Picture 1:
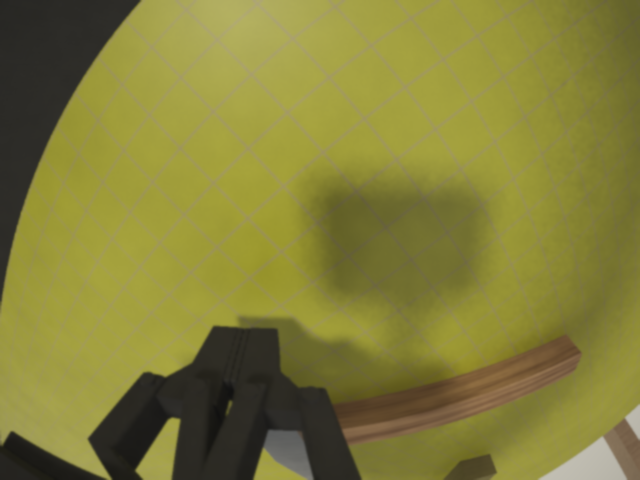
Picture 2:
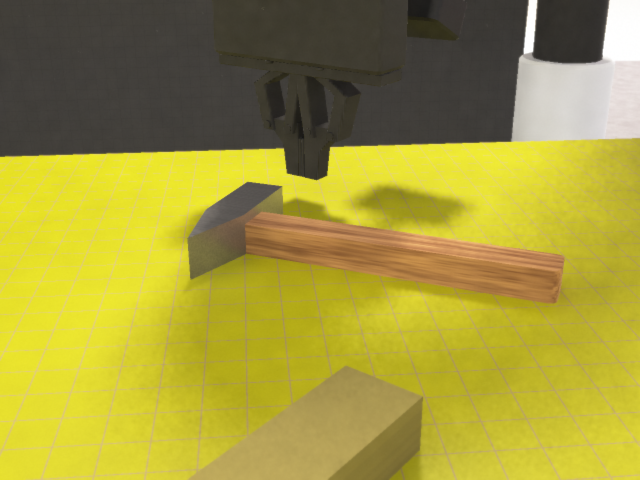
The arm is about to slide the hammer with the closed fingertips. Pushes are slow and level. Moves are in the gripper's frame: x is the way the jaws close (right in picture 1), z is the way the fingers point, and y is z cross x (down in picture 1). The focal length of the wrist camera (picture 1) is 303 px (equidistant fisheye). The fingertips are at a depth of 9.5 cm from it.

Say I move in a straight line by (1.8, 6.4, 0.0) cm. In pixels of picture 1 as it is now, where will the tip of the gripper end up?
(304, 434)

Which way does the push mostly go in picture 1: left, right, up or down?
down

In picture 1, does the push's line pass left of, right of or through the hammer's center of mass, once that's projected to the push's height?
Through it

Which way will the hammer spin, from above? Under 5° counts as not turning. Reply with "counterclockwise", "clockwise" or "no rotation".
no rotation
